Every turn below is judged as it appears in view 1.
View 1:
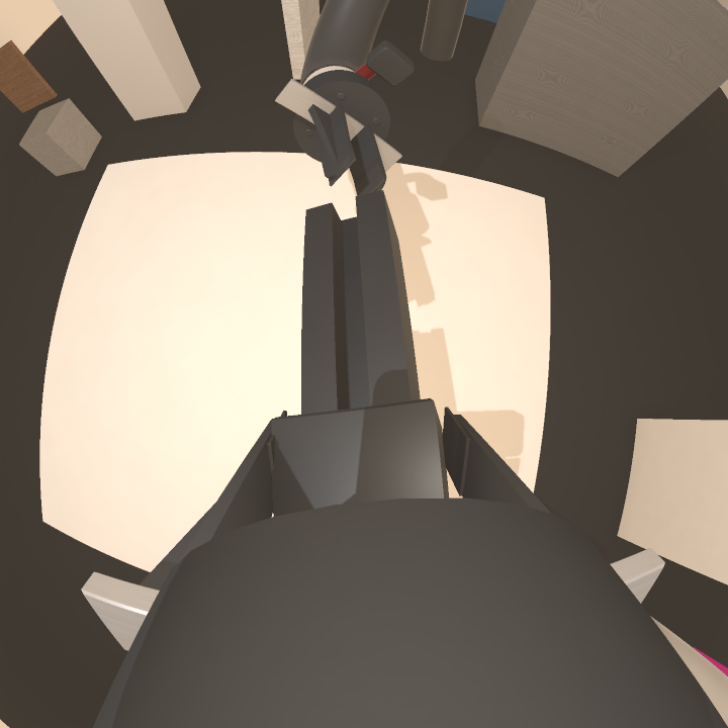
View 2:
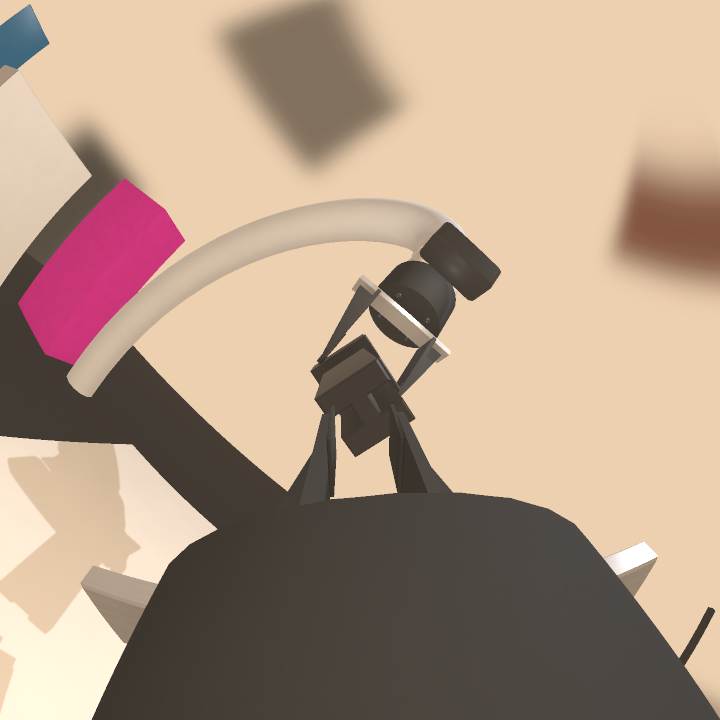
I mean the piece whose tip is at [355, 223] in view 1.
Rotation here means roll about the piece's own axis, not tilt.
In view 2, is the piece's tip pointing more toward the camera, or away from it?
toward
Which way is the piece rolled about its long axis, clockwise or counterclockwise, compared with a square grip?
counterclockwise
